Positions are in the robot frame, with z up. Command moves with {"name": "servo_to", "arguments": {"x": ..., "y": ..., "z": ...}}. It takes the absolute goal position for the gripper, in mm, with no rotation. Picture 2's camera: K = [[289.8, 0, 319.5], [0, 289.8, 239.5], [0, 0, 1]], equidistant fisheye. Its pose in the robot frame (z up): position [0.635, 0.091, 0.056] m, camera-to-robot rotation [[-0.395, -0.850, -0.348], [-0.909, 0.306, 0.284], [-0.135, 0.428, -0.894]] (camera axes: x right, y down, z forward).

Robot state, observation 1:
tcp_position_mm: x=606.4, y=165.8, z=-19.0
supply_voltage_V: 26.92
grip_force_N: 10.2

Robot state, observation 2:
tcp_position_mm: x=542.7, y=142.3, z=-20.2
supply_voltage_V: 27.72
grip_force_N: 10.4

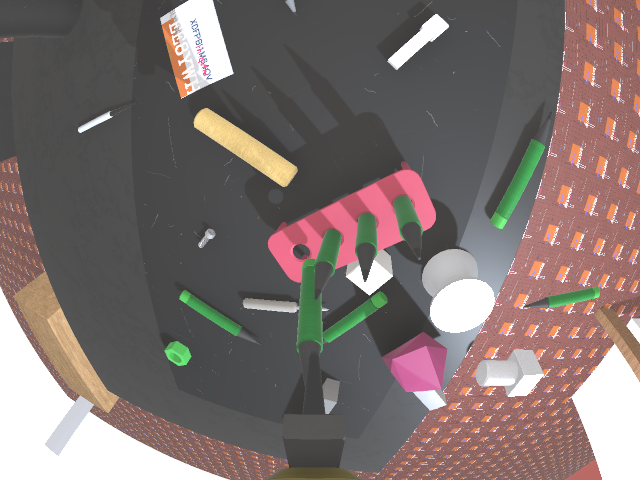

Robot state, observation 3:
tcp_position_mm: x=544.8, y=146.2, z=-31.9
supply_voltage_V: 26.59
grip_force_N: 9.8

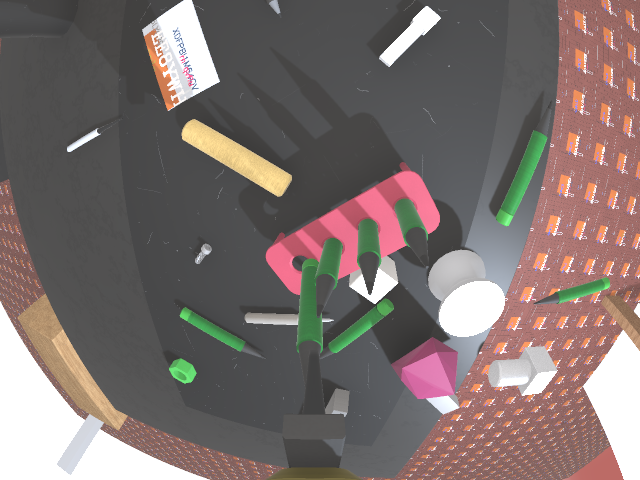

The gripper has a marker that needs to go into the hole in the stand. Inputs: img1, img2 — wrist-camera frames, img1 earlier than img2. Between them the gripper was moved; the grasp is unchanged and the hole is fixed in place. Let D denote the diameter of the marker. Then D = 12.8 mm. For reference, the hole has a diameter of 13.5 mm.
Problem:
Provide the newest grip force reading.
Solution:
9.8 N
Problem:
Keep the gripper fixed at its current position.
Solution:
{"name": "servo_to", "arguments": {"x": 544.8, "y": 146.2, "z": -31.9}}
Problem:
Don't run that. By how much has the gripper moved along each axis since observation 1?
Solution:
x=-61.6, y=-19.6, z=-12.9
